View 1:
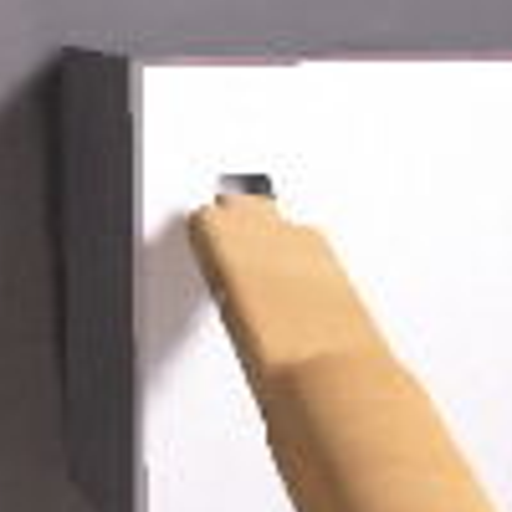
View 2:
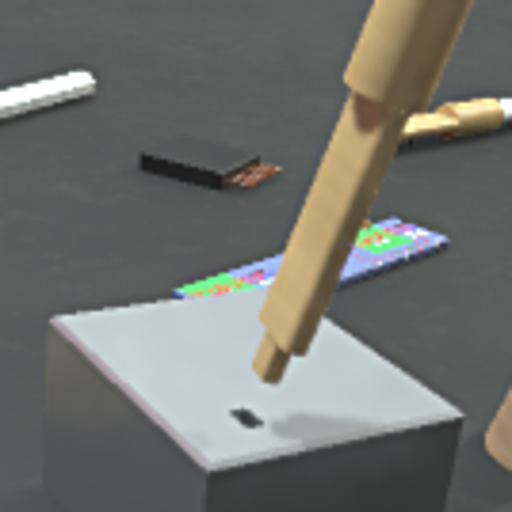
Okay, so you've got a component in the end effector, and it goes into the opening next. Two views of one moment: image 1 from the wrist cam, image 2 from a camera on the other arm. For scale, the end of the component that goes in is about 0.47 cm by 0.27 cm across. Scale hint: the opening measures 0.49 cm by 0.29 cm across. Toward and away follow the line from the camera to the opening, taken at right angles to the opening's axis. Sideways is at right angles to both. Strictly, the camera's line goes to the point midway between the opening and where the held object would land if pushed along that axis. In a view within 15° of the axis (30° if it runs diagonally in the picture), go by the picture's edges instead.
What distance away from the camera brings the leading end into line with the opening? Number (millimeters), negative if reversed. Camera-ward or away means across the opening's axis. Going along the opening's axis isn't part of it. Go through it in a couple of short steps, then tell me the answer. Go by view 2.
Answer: View 2: leading end at [265, 375], opening at [246, 418]
View 1: leading end at [243, 210], opening at [243, 192]
Let g be the gap along the axis, d the offset away from view 2's camera, and s the offset to the right in view 2
s ≈ 1.6 mm
In view 2 it looks 5.4 mm out along the axis: 0.88 g + 0.47 d = 5.4
In view 1 it looks 0.4 mm out along the axis: 0.28 g + 0.93 d - 0.23 s = 0.4
Solving: g = 6.8 mm, d = -1.2 mm
Answer: 1.2
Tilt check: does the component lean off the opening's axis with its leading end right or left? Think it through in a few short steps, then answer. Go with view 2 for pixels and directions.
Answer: Leading end at [265, 375]
30 mm back along its center line: [363, 142]
If it were straight, that would be at [295, 130]
The difference has a component of 69.8 px right
At about 9.14 px/mm, that's 69.8 / 9.14 = 7.6 mm
Its tail end leans asin(7.6 / 30) = 15° that way, so its leading end points left
Answer: Left
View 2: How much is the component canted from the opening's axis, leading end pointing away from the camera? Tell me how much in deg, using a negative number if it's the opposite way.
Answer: -4
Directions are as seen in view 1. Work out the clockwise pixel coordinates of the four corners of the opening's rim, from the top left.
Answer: [212, 174], [274, 173], [275, 210], [212, 212]
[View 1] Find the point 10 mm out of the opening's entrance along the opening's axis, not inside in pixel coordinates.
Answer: [281, 206]
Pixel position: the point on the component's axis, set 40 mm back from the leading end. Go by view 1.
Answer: [365, 458]
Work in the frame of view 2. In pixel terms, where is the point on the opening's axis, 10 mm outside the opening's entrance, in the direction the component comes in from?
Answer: [255, 345]
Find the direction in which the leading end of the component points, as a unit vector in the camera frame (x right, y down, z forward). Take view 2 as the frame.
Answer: [-0.35, 0.84, 0.41]
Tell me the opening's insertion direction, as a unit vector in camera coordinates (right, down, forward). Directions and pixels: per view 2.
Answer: [-0.10, 0.87, 0.48]
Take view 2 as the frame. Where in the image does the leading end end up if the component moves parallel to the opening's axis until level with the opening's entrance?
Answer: [258, 424]
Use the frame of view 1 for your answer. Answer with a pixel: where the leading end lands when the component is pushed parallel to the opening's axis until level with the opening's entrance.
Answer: [218, 200]
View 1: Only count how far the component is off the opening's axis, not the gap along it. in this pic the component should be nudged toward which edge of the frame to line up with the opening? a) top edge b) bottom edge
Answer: a
